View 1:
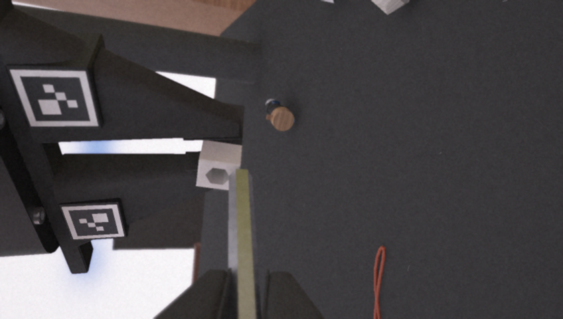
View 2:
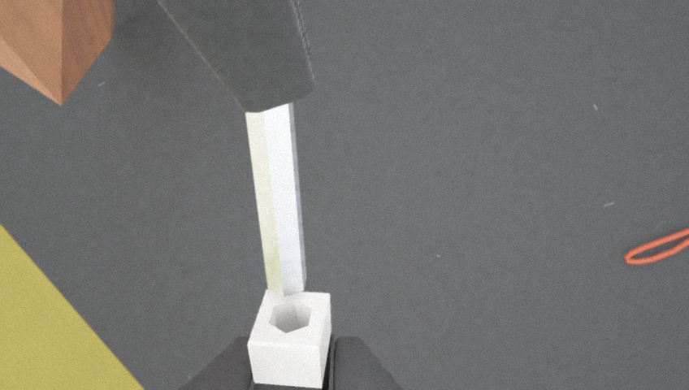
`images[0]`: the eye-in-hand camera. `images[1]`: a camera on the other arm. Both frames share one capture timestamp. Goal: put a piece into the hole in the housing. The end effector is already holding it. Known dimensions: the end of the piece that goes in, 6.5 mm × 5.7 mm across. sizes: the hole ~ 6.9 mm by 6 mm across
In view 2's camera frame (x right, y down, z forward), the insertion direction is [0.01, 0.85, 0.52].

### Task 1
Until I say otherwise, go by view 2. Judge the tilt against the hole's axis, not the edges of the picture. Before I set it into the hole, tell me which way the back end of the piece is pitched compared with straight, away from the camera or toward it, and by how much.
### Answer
Away from the camera by 4°

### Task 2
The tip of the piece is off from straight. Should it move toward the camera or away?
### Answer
away

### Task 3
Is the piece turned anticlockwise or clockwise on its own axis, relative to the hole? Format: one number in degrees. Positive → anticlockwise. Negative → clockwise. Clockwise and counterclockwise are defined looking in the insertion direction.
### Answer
1

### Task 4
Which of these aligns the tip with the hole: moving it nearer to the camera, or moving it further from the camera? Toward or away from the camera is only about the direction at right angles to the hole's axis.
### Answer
nearer

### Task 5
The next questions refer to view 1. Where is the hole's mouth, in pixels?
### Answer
(217, 176)

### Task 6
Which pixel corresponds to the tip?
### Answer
(240, 175)

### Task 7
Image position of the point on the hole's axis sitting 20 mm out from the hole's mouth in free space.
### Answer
(210, 233)

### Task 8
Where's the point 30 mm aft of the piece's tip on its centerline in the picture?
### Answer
(243, 268)

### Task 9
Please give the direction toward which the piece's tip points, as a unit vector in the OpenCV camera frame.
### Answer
[-0.10, -0.64, 0.76]

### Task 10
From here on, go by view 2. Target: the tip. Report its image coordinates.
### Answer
(287, 285)

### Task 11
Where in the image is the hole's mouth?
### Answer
(290, 315)

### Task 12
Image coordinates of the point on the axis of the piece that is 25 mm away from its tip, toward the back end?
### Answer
(272, 139)

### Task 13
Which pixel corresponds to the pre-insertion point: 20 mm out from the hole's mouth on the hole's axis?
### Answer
(279, 203)

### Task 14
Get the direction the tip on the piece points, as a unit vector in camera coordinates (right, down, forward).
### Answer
[0.03, 0.88, 0.47]

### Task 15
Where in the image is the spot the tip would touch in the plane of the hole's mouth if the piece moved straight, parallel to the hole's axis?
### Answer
(287, 287)

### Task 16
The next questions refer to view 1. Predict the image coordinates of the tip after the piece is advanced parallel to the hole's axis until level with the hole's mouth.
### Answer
(240, 175)

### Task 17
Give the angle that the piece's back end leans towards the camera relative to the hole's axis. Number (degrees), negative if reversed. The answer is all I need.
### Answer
1

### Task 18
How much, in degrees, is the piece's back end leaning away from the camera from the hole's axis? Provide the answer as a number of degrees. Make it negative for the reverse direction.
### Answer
-1

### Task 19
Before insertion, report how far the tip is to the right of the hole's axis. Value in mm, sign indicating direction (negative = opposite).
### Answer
6.2

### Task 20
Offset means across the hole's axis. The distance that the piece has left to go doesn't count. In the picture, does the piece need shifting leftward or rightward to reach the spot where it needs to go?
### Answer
It needs shifting leftward.
